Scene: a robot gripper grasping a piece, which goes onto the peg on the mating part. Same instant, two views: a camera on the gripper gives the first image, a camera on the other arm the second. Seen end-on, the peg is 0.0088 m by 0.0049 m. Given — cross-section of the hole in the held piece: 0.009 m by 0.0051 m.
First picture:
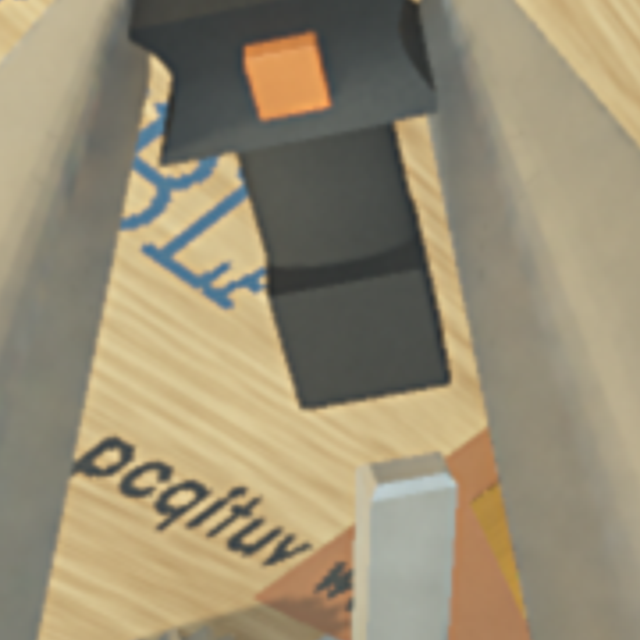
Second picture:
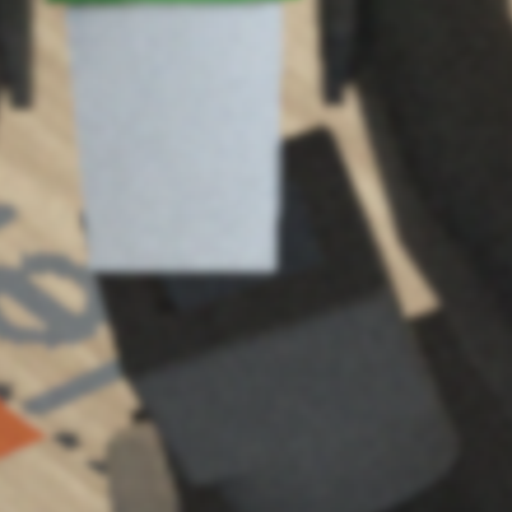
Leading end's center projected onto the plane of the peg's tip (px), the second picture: (228, 155)
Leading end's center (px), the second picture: (228, 247)
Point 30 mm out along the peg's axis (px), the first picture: (418, 204)
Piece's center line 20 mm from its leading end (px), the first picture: (329, 195)
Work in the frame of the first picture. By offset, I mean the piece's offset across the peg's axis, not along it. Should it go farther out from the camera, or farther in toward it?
Farther in toward the camera, 3.2 mm.
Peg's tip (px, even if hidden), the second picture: (180, 232)
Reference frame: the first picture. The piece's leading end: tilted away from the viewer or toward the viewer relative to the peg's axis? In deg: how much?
5° away
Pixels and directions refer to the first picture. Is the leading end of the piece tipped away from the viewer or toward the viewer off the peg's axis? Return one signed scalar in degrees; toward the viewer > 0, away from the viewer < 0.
-5
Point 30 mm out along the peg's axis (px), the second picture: (187, 471)
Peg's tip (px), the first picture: (406, 468)
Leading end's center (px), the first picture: (372, 361)
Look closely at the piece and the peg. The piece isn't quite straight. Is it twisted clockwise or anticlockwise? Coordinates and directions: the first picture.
clockwise
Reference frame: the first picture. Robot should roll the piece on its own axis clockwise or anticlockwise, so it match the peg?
anticlockwise
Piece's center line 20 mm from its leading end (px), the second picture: (306, 401)
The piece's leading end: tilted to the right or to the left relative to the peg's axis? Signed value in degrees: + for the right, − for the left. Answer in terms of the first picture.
12
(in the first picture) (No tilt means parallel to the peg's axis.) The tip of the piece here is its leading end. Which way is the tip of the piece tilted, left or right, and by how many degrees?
Right, 12 degrees
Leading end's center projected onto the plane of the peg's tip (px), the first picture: (369, 443)
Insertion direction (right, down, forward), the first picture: [0.00, 0.93, 0.37]
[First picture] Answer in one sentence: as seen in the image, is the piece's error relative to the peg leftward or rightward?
Its error is leftward.
